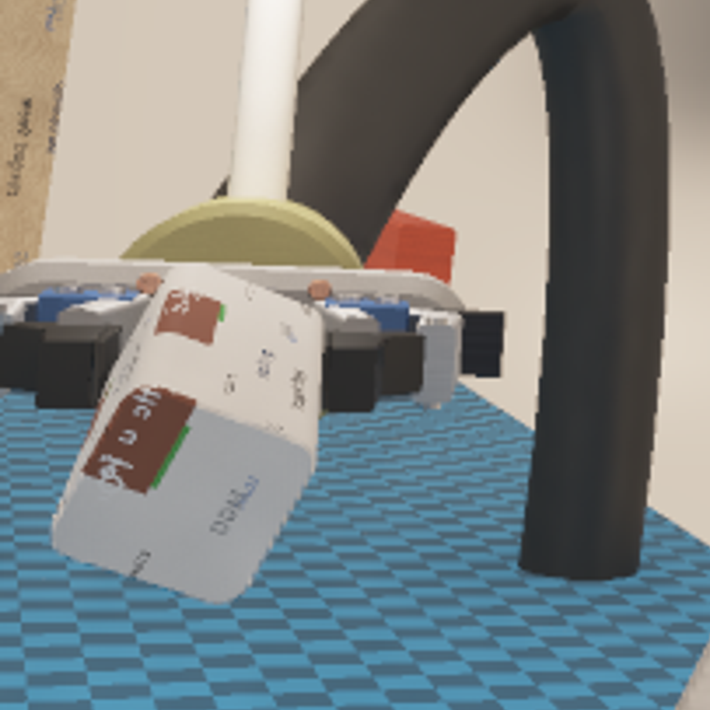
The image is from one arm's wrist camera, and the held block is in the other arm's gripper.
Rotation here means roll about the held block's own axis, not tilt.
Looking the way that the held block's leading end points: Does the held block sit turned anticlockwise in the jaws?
yes

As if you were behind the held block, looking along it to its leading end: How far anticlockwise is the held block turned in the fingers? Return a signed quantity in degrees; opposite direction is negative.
23

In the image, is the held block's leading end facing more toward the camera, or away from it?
toward

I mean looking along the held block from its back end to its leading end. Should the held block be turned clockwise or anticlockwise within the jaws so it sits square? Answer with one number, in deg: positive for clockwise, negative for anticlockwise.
23
